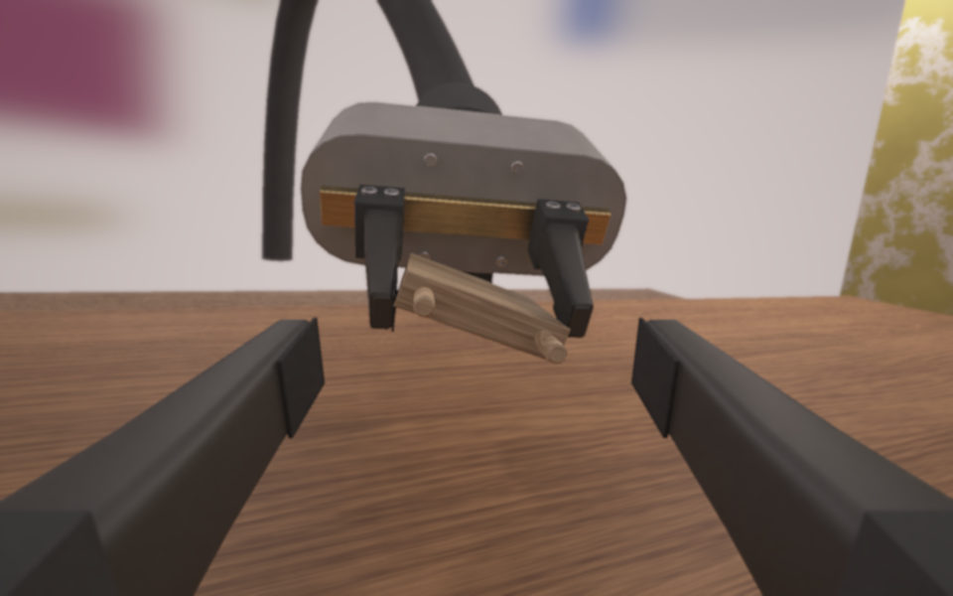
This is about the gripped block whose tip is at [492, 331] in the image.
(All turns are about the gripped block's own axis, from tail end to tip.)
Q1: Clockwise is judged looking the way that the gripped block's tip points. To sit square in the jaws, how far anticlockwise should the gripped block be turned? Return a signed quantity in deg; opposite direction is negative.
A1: -17
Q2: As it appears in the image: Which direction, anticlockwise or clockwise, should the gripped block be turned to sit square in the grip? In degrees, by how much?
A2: anticlockwise, 17°
